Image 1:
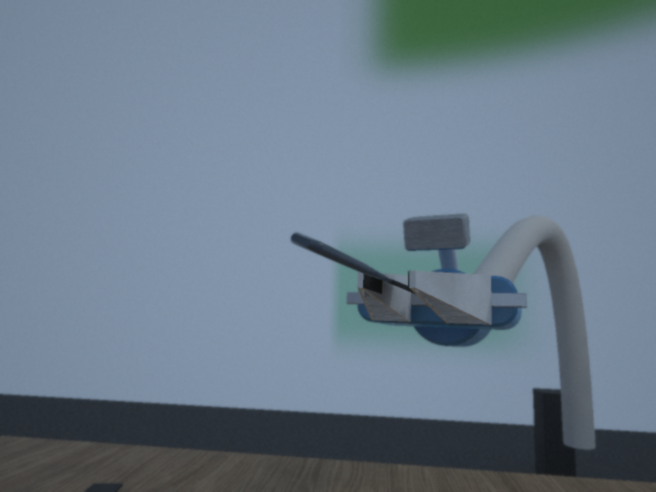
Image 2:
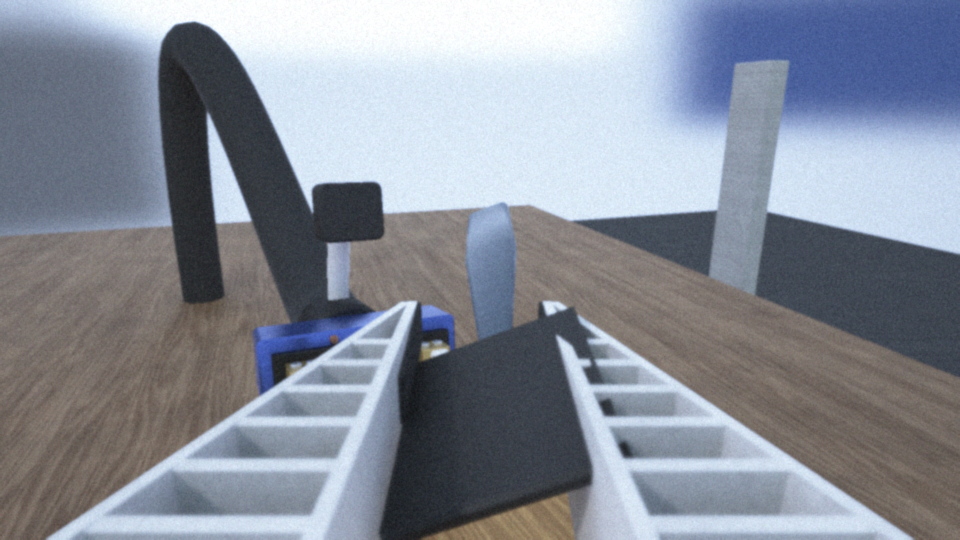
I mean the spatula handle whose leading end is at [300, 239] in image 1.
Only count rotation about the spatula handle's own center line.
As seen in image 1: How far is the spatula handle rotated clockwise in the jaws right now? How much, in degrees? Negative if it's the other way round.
22
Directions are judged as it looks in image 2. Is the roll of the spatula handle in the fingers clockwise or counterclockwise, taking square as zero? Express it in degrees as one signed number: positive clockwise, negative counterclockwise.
-22
